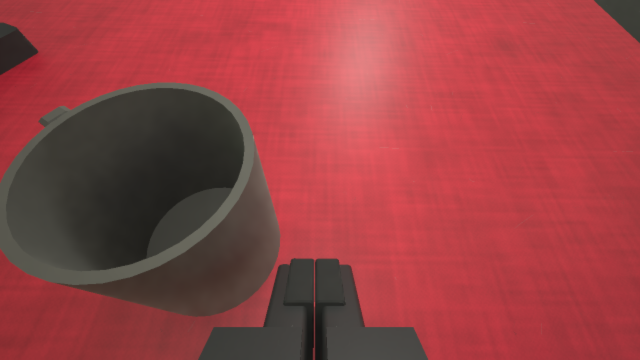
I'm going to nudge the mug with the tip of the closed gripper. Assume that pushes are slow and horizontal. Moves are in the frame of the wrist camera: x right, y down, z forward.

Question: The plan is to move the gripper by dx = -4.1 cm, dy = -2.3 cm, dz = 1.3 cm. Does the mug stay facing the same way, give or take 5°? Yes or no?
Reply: Yes

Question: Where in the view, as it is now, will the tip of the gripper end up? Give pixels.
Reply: (215, 221)

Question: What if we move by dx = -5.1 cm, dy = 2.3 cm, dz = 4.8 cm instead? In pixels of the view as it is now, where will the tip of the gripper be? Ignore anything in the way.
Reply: (222, 296)

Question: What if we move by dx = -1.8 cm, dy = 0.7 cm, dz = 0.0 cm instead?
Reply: (264, 309)

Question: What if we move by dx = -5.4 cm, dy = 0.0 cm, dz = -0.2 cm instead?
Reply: (165, 292)

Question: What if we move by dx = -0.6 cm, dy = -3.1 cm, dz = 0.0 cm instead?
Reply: (297, 206)

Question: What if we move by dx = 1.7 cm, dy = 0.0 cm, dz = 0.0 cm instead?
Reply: (362, 290)

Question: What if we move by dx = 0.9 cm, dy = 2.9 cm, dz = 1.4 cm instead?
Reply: (336, 347)

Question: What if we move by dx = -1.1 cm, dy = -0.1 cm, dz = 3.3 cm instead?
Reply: (293, 259)
